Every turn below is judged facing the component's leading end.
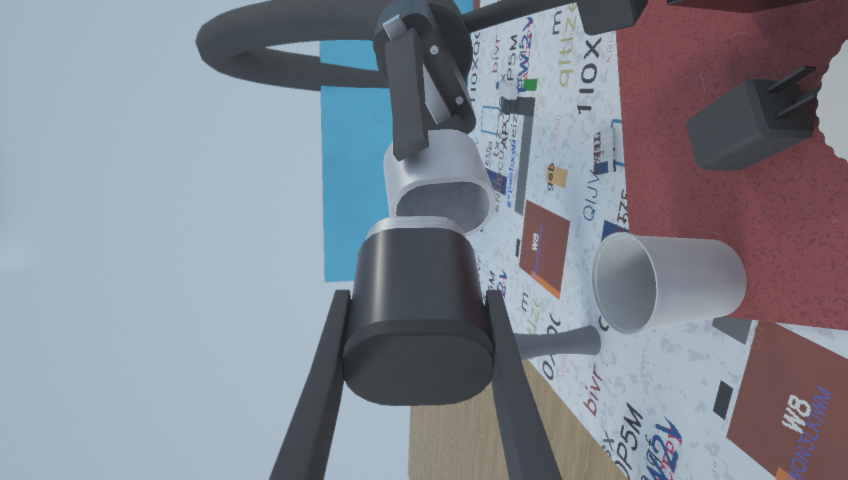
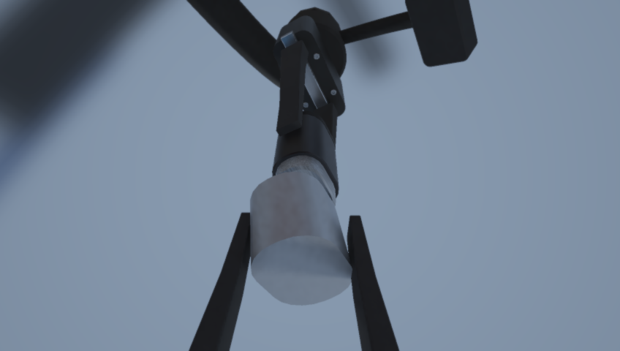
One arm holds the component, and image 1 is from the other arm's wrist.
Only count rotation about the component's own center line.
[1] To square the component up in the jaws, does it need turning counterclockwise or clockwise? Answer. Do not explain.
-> counterclockwise
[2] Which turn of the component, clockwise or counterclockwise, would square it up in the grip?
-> counterclockwise
